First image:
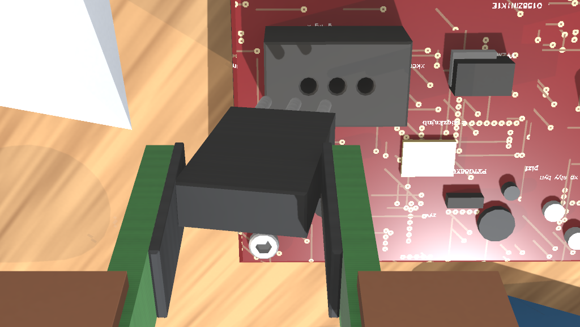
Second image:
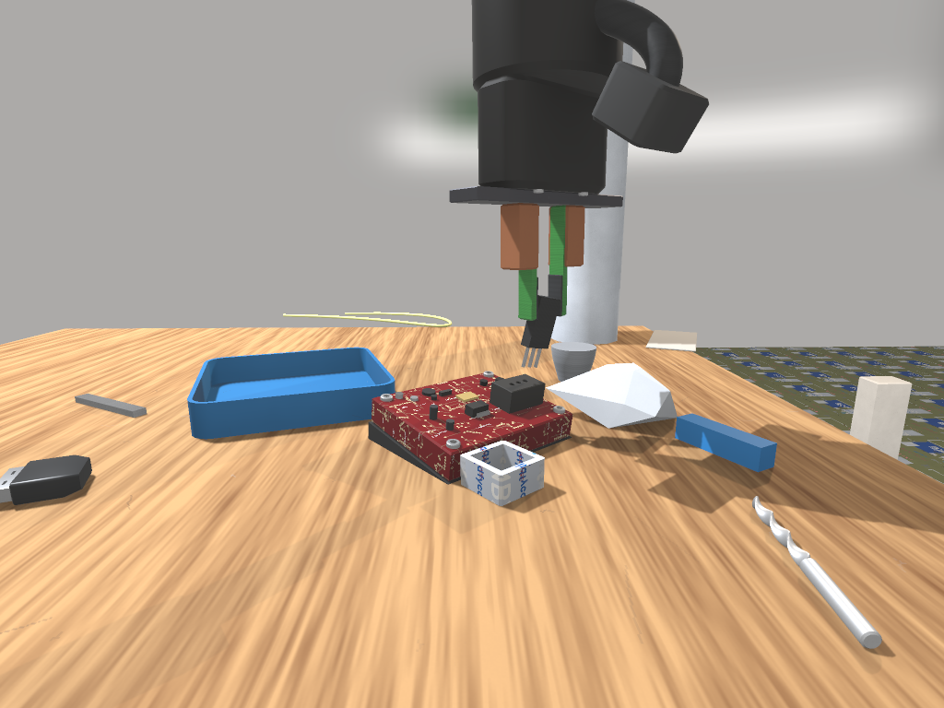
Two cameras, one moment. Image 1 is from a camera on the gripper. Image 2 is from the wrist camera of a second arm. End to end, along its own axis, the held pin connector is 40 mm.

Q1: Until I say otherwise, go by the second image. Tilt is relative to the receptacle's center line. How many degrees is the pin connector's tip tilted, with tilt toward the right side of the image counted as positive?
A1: -7°
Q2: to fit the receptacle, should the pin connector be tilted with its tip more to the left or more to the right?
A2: right
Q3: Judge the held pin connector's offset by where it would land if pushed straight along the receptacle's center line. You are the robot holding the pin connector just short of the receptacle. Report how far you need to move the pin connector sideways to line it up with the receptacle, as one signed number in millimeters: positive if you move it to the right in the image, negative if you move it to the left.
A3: -5 mm
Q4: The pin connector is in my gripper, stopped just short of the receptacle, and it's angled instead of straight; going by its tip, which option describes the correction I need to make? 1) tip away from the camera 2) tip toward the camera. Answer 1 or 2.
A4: 1
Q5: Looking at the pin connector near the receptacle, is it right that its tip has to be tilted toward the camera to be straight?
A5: No
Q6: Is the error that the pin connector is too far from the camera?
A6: Yes
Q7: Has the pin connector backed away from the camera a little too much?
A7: Yes
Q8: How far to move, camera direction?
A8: 6 mm toward the camera.
